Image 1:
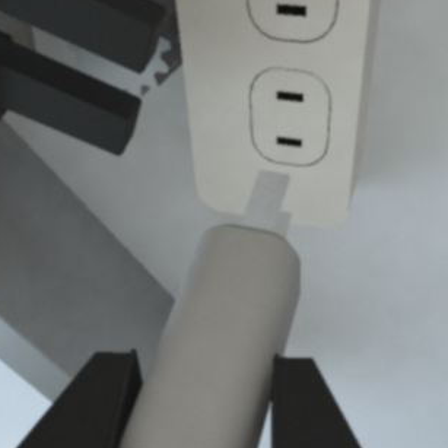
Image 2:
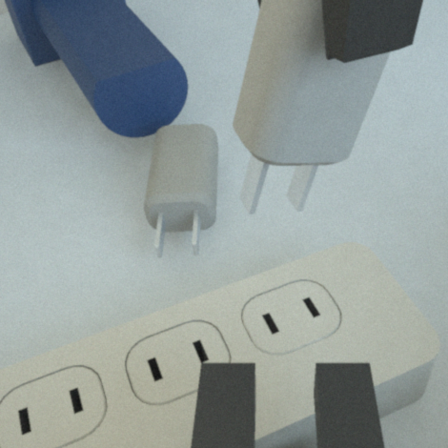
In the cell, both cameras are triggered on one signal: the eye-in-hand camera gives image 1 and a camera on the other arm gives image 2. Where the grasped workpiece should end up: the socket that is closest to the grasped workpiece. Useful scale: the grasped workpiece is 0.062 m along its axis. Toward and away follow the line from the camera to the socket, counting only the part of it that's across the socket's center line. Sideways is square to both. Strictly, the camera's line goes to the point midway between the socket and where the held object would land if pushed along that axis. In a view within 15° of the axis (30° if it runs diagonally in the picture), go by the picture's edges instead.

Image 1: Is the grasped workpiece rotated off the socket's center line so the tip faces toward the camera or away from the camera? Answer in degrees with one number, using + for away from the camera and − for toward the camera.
-16.2
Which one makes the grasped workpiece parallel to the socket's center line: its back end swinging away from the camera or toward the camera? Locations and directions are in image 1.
Toward
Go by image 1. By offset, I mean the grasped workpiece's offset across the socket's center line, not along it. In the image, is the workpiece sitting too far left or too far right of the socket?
Right
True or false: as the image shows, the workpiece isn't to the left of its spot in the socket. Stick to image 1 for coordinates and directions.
True
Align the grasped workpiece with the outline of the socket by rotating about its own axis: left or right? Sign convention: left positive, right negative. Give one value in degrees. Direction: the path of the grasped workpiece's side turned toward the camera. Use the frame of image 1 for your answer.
2.0
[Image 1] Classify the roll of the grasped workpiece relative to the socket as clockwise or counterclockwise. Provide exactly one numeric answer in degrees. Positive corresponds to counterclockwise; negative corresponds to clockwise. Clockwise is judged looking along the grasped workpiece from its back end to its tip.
-2.0
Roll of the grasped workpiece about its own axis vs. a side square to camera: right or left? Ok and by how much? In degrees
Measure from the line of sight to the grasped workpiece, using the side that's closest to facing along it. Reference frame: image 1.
14.1 deg left
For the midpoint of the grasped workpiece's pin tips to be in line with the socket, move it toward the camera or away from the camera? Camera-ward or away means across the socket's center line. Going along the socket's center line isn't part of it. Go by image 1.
Away
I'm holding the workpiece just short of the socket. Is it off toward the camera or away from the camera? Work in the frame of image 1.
It's off toward the camera.
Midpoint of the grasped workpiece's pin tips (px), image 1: [276, 193]
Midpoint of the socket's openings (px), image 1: [289, 119]
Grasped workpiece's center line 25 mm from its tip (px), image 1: [243, 293]
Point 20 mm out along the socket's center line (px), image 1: [268, 157]
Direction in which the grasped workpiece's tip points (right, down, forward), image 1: [0.26, -0.85, 0.46]
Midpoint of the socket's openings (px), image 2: [291, 315]
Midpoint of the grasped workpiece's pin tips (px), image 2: [270, 205]
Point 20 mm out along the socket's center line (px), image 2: [290, 269]
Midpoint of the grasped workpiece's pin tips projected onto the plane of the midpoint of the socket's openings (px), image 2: [274, 299]
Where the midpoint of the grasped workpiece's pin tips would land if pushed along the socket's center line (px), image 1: [315, 116]
